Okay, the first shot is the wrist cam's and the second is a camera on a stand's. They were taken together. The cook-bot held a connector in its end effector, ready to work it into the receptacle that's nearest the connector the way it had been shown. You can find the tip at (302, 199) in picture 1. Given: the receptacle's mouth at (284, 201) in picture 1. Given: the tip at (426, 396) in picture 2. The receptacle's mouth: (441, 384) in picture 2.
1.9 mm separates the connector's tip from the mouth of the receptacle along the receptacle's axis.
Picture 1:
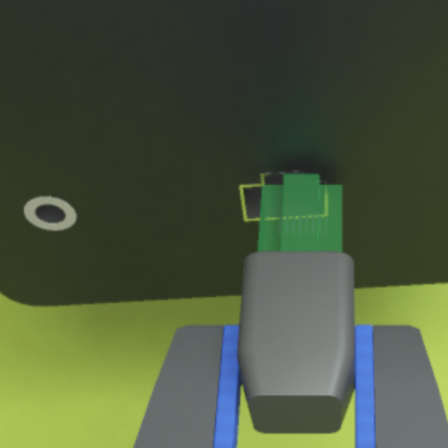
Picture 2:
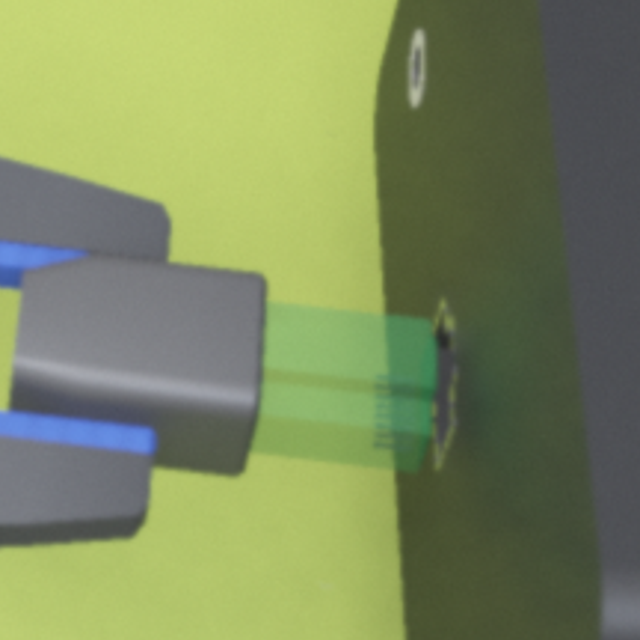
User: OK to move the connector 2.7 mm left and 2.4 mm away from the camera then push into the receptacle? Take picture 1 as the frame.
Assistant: No. Tilt the connector's tail end 4° right, pivoting on its tip. Then make that move, and guide it straight in.

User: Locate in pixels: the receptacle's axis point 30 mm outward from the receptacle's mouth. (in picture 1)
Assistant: (293, 369)

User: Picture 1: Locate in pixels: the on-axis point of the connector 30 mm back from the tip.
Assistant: (297, 372)

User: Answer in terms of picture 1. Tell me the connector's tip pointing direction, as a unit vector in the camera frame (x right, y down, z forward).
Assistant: [0.00, -0.84, 0.54]

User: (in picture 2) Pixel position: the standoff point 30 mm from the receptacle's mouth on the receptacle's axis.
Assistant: (104, 366)

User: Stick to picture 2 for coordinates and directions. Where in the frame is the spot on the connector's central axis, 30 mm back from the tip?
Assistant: (85, 356)

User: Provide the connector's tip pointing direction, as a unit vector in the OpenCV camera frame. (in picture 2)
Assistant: [0.99, 0.11, -0.03]

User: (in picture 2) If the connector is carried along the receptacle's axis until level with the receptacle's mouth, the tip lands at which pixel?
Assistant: (448, 397)

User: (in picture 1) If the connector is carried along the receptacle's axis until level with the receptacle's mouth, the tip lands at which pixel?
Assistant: (302, 189)

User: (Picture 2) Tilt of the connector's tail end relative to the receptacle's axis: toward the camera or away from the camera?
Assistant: Away
